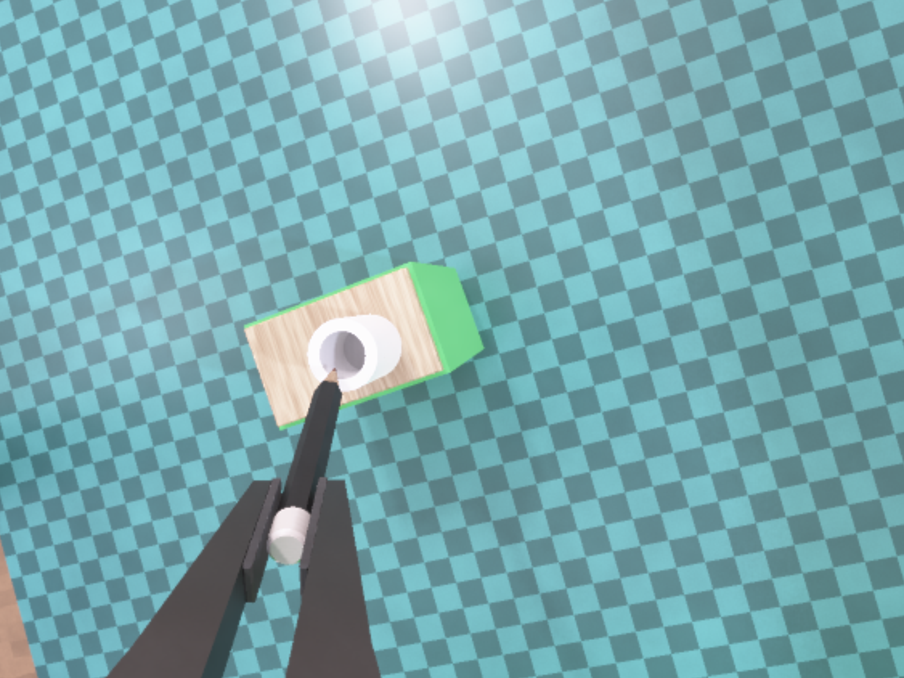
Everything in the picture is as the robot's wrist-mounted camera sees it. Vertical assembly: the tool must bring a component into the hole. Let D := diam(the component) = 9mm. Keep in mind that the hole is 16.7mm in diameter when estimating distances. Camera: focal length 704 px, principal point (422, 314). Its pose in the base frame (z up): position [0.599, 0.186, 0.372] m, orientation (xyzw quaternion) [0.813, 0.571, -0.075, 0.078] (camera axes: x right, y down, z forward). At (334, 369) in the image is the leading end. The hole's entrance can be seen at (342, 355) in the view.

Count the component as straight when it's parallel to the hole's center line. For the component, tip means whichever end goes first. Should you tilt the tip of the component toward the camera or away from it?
toward
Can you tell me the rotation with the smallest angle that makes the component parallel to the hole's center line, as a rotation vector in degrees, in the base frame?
[7, -19, 0]
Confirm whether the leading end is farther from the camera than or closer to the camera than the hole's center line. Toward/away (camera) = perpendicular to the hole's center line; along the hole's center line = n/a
farther
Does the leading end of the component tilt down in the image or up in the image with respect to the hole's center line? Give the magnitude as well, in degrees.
19° up
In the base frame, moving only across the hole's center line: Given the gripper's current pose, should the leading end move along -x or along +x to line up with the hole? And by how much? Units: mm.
4 mm -x
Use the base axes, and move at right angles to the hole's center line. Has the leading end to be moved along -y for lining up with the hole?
no
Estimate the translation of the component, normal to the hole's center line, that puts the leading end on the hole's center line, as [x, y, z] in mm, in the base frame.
[-3.6, 4.2, 0.0]
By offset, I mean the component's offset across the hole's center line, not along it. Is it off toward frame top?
No
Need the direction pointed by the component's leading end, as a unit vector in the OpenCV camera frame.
[-0.02, -0.31, 0.95]
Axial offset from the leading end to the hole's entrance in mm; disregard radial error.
0 mm
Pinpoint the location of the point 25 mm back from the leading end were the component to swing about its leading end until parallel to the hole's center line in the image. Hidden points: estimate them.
(307, 378)
